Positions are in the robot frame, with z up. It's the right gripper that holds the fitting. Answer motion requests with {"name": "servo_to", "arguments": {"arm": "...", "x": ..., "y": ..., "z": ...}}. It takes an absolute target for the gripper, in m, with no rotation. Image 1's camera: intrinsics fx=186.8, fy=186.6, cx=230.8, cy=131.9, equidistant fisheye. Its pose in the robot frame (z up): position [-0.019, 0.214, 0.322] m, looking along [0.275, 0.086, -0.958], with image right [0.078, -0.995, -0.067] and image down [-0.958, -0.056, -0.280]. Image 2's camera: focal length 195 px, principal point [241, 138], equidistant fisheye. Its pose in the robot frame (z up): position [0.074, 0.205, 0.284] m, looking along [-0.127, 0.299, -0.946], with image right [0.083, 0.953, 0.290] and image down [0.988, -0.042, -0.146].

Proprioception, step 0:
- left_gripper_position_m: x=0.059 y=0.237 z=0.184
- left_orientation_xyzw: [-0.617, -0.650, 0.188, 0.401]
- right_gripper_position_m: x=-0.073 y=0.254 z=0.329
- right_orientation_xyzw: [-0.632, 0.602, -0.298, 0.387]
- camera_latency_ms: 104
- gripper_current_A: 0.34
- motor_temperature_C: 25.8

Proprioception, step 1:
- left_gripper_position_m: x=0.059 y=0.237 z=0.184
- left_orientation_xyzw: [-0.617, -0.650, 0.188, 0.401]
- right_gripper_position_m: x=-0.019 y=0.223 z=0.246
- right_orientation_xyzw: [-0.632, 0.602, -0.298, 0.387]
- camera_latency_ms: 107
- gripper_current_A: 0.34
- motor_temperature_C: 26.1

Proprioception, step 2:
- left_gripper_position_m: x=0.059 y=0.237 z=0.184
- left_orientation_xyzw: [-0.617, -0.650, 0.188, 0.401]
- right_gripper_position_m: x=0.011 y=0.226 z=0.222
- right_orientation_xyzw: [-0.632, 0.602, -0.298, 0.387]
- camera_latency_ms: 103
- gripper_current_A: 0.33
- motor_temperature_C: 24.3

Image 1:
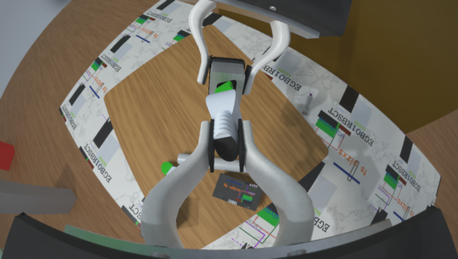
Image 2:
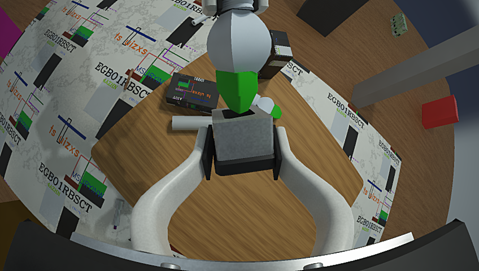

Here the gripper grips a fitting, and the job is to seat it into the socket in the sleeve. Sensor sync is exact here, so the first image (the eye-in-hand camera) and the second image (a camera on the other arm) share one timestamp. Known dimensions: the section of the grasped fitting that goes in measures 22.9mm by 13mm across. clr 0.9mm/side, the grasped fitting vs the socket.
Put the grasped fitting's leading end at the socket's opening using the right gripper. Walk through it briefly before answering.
Now at x=0.011 y=0.226 z=0.222
Move by x=0.000 y=0.000 z=-0.004
x: 0.011 + 0.000 = 0.011
y: 0.226 + 0.000 = 0.226
z: 0.222 - 0.004 = 0.218
=> {"name": "servo_to", "arguments": {"arm": "right", "x": 0.011, "y": 0.226, "z": 0.218}}
